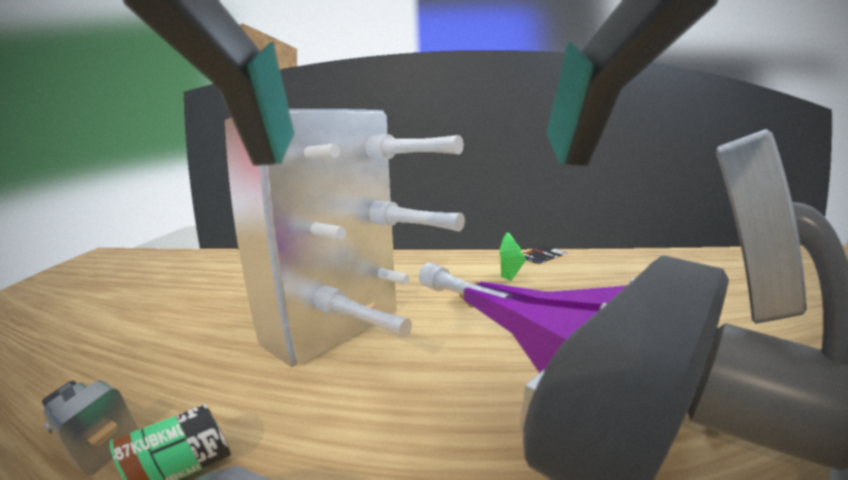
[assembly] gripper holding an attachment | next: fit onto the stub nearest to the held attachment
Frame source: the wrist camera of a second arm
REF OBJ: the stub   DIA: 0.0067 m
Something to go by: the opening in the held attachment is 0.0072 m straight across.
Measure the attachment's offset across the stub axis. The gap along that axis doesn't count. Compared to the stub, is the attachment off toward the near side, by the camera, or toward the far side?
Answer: Toward the far side, 2.4 mm.
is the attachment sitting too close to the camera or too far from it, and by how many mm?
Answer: too far from the camera, 2.4 mm
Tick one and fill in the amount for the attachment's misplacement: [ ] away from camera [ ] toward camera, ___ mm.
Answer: Away from camera, 2.4 mm
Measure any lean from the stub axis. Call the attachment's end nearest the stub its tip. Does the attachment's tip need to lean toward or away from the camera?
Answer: It needs to lean toward the camera.
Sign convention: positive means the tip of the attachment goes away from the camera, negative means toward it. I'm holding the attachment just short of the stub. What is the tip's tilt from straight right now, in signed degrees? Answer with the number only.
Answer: 12.1
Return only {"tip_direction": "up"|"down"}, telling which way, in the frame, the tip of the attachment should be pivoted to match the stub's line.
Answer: {"tip_direction": "down"}
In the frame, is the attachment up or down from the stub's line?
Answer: It's up from the line in the frame.
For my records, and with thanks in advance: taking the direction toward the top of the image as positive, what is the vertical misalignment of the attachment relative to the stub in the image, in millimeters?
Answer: +6.5 mm
